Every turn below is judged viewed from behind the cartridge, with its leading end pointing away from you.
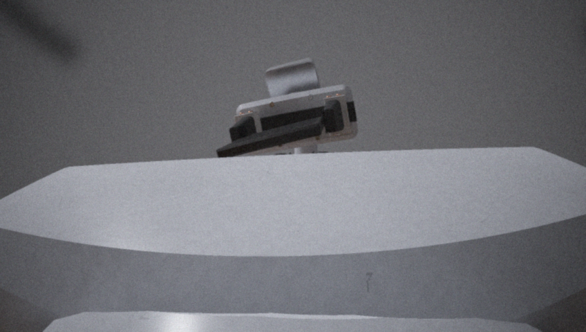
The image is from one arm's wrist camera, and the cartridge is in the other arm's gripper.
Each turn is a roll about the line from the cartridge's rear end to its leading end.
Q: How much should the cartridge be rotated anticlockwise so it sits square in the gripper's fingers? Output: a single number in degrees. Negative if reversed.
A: 4.0

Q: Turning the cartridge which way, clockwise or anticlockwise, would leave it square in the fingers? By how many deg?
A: 4.0° anticlockwise
